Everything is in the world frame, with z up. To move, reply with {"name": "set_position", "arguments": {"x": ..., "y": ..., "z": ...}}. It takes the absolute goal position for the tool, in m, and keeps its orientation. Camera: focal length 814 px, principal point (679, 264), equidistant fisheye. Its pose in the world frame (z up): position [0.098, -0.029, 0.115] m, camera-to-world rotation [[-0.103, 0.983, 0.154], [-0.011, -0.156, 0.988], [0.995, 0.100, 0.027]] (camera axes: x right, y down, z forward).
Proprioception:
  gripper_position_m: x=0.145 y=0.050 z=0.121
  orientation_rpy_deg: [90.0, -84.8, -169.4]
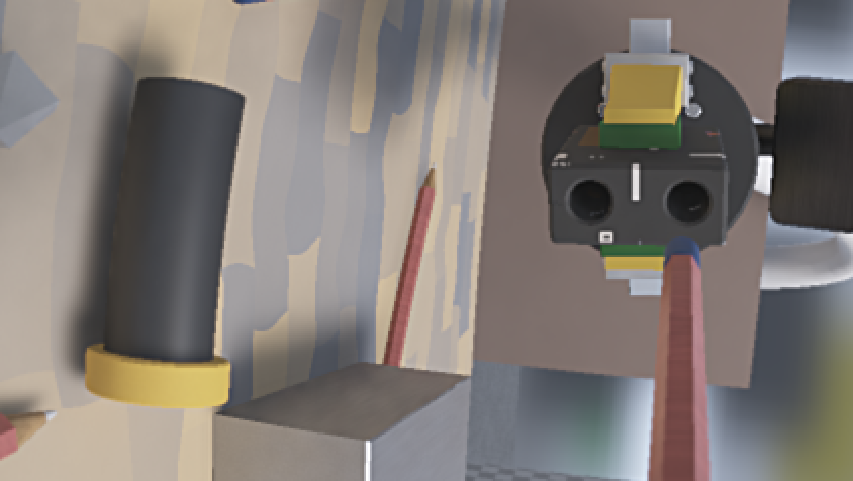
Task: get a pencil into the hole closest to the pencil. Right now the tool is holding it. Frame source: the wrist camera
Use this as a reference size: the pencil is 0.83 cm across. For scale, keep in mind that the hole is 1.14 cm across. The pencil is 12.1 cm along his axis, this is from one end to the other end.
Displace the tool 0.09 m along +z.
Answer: {"name": "set_position", "arguments": {"x": 0.145, "y": 0.050, "z": 0.211}}
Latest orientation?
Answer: [90.0, -84.8, -169.4]
